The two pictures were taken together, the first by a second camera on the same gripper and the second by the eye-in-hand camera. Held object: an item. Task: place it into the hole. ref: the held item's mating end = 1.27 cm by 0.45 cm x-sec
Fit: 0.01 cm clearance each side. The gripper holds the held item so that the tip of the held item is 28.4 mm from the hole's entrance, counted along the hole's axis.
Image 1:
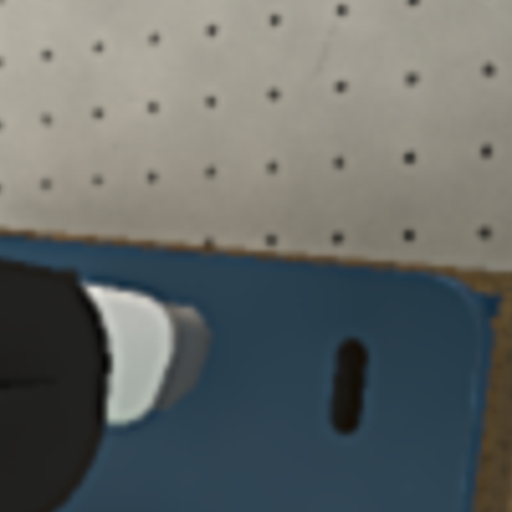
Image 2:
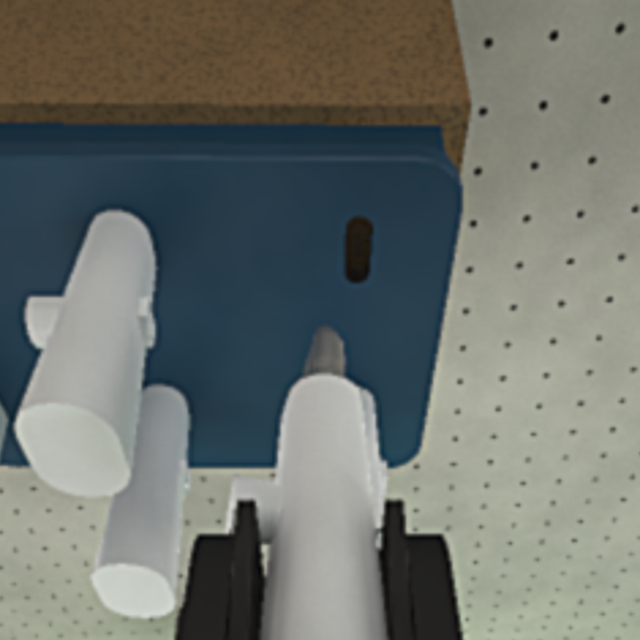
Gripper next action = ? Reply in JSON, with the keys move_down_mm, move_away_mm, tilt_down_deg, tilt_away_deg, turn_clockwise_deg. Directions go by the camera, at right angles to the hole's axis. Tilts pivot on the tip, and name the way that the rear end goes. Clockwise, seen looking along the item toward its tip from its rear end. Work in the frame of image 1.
{"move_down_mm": 4.1, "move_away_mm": -5.7, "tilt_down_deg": 1, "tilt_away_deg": 1, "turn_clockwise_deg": -15}
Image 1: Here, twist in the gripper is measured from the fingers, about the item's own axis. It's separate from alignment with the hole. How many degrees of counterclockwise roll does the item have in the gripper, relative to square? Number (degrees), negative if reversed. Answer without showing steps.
-15
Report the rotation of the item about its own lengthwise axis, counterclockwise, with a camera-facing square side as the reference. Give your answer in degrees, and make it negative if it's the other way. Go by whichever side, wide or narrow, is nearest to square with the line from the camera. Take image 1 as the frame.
-21
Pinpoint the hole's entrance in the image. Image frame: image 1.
(348, 386)
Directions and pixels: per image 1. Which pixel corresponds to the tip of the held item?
(194, 359)
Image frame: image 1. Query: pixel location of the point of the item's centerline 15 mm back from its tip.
(121, 357)
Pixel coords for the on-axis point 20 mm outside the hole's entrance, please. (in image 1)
(273, 390)
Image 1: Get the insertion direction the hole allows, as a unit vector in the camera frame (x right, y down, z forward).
[0.63, -0.02, 0.78]
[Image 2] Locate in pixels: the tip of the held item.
(320, 347)
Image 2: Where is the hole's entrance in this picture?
(358, 251)
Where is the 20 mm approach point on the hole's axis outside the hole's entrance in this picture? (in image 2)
(360, 327)
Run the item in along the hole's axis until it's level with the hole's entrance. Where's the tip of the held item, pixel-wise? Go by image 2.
(322, 234)
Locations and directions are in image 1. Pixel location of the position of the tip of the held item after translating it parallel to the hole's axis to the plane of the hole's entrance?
(309, 357)
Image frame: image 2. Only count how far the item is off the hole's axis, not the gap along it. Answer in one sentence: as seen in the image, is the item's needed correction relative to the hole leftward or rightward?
Its needed correction is rightward.
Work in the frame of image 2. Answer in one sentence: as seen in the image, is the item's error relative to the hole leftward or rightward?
Its error is leftward.
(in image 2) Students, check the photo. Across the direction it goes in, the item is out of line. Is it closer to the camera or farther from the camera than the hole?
Closer
